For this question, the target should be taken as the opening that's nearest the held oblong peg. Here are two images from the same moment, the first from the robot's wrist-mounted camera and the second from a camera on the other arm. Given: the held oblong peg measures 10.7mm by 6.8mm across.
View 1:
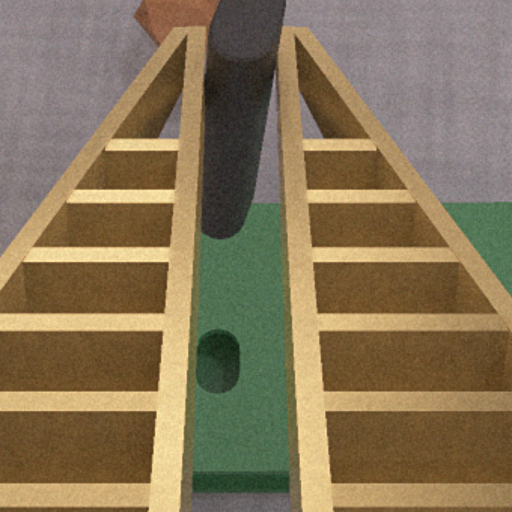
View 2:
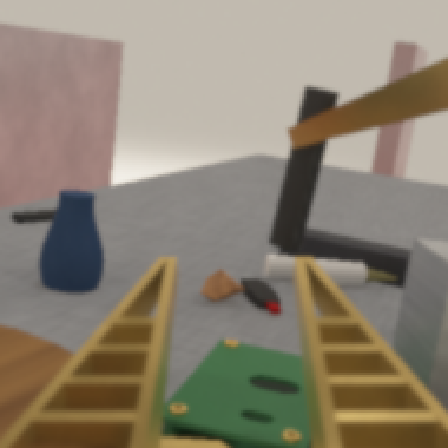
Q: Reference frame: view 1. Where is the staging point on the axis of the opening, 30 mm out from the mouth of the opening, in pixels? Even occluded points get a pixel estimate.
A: (212, 286)

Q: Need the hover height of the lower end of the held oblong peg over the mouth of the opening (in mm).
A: 56.3

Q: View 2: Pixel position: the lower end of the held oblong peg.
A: (284, 247)

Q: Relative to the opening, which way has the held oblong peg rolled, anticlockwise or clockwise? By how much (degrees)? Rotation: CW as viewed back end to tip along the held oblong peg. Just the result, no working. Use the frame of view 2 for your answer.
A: 18° clockwise

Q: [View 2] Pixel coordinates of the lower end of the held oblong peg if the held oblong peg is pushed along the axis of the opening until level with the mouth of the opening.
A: (258, 413)

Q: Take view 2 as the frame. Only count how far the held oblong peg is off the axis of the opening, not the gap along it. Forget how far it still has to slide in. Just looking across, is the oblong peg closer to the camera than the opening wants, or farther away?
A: farther away

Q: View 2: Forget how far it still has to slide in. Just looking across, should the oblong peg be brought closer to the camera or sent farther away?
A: closer

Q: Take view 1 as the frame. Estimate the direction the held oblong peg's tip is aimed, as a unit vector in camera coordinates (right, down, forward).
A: [-0.06, 0.48, 0.88]

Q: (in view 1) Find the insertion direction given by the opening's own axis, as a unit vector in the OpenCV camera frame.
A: [0.01, 0.54, 0.84]

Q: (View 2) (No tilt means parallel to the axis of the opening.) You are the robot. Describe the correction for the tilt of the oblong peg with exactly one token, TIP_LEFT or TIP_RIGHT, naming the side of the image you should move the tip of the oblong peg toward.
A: TIP_RIGHT

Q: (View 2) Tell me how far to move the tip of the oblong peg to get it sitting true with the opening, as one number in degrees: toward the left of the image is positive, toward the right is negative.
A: -5°

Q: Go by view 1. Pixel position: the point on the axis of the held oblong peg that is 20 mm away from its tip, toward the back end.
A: (232, 137)

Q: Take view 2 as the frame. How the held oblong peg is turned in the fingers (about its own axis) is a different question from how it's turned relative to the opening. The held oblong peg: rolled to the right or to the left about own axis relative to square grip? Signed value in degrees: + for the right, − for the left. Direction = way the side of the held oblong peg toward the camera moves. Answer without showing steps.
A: -18

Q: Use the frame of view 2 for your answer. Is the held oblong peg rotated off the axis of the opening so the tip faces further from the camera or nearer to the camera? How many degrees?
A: 3° nearer

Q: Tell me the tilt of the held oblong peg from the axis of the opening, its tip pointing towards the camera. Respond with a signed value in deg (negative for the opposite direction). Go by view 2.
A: 3

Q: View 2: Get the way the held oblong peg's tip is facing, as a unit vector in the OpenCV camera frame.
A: [-0.22, 0.95, 0.22]

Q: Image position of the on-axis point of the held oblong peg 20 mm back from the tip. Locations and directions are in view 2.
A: (299, 183)

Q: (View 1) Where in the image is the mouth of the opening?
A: (217, 361)

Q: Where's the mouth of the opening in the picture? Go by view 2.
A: (257, 416)

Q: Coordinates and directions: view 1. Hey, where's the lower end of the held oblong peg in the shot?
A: (224, 203)

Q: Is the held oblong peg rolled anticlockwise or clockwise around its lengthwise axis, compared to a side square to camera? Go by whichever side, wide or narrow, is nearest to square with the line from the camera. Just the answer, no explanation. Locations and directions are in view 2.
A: Clockwise

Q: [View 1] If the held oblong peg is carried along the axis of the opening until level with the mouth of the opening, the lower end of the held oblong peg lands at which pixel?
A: (231, 361)
